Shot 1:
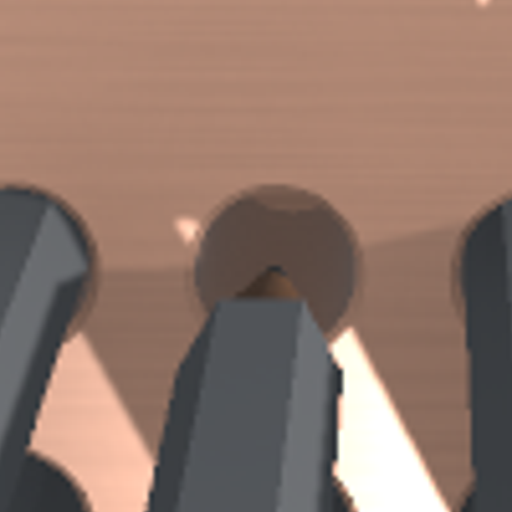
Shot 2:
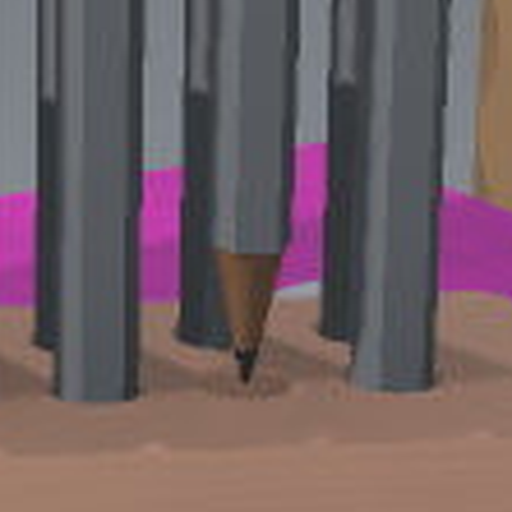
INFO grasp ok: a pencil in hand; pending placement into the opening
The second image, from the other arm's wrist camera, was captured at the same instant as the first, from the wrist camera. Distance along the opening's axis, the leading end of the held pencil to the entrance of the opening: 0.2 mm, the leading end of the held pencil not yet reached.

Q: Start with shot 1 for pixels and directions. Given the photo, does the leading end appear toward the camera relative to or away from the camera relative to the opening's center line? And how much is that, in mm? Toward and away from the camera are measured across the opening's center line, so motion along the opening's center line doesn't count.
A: 0 mm

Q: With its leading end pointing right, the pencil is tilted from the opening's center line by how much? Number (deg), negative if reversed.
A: 0
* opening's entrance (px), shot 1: (274, 275)
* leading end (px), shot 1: (274, 272)
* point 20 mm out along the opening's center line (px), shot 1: (256, 408)
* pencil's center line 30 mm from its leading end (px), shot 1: (242, 485)
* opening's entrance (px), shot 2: (245, 381)
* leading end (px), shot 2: (245, 380)
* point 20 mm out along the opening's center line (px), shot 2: (249, 199)
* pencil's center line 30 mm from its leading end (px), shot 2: (253, 105)
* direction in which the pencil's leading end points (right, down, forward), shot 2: [-0.01, 0.95, 0.31]
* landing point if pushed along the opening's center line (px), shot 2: (245, 382)
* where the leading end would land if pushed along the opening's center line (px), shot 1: (275, 271)
